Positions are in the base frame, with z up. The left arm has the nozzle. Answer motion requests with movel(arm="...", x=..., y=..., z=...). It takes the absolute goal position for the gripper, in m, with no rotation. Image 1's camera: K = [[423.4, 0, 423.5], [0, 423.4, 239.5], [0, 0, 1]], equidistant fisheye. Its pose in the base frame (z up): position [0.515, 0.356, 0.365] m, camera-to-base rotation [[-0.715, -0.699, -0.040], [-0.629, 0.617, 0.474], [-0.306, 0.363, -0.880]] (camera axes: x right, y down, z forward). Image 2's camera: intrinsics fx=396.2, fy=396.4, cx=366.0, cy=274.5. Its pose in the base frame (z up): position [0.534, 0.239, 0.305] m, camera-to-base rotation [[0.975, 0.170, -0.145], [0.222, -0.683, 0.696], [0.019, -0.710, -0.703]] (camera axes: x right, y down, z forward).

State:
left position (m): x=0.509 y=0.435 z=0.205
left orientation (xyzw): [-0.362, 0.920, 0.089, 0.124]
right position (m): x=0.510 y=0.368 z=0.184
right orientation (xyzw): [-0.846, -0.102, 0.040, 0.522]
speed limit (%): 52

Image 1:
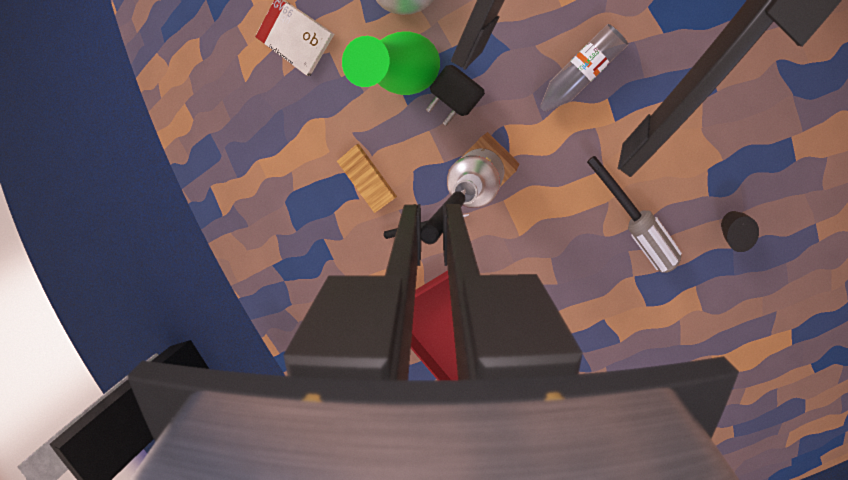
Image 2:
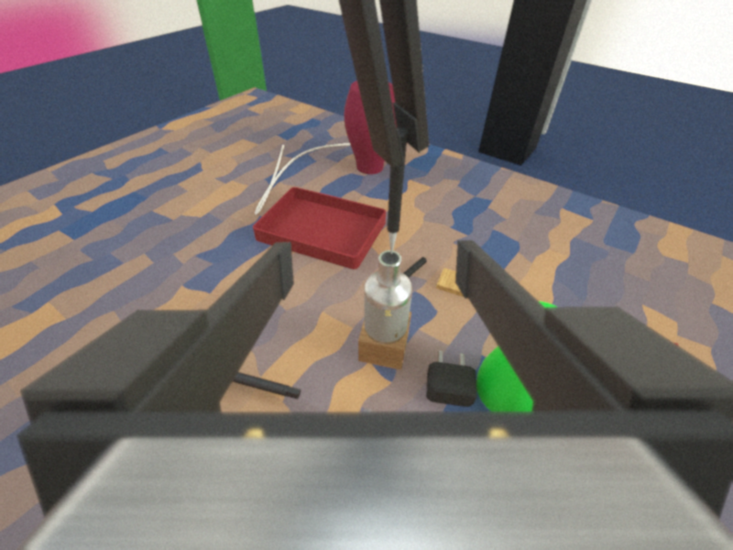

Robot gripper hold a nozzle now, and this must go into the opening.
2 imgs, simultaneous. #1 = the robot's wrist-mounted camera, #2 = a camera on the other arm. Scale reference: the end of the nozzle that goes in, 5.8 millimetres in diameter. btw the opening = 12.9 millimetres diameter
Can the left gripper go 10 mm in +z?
movel(arm="left", x=0.509, y=0.435, z=0.215)
